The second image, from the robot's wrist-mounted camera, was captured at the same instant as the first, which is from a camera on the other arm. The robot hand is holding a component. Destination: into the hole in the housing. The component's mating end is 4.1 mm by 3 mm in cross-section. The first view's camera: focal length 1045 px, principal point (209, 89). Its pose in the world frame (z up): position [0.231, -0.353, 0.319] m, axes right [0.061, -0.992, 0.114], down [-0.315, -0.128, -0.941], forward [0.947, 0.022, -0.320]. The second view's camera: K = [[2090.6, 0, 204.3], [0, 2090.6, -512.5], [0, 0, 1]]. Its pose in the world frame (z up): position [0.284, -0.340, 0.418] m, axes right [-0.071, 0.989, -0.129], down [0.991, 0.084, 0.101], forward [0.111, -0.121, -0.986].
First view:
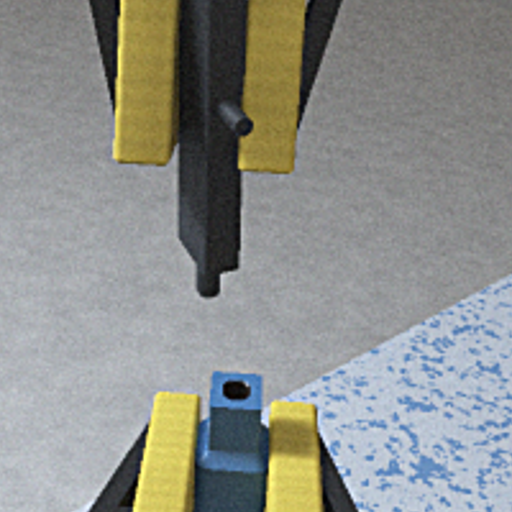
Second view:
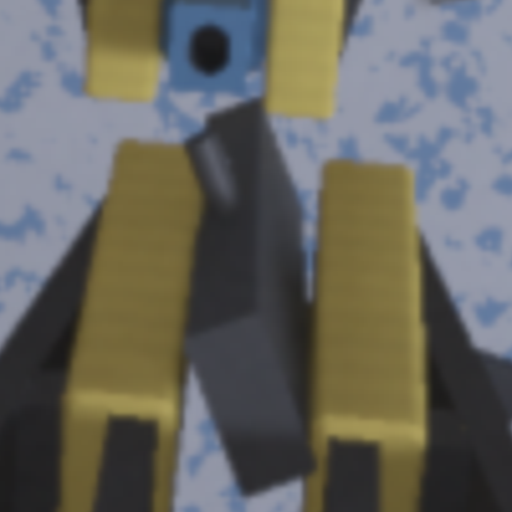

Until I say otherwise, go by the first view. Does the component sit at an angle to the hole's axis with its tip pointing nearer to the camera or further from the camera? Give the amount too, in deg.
5° further
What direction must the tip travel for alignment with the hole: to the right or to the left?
Right
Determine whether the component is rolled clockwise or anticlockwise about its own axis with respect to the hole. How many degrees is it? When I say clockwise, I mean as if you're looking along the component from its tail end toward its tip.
Hard to tell from this view: somewhere between 13° anticlockwise and 42° anticlockwise. I'd look again from closer, or from another side.
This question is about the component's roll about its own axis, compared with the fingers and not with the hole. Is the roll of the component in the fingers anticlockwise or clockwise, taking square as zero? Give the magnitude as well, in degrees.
Unclear from this view: somewhere between 7° anticlockwise and 35° anticlockwise. A closer look or another angle would help.
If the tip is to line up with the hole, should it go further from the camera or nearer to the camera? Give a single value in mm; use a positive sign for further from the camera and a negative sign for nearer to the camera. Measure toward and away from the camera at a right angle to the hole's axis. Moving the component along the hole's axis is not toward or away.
-2
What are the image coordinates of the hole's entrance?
(236, 390)
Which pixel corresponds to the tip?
(207, 290)
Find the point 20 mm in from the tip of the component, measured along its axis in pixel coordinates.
(209, 160)
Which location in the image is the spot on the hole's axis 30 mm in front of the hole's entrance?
(249, 193)
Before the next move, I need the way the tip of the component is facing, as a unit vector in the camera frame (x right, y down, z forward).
[-0.01, 0.91, 0.40]
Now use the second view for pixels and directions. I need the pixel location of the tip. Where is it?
(254, 141)
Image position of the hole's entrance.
(209, 50)
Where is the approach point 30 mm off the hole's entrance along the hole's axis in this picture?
(186, 193)
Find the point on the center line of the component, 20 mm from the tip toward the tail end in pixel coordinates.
(253, 227)
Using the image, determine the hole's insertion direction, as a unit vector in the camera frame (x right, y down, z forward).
[0.06, -0.10, 0.99]
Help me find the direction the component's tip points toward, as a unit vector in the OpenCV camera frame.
[0.03, -0.01, 1.00]
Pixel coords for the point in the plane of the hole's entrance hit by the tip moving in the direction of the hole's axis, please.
(260, 77)
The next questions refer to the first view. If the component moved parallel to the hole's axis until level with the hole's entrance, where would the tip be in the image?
(203, 378)
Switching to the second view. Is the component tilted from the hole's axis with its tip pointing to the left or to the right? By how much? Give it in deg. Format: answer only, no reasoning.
1° left
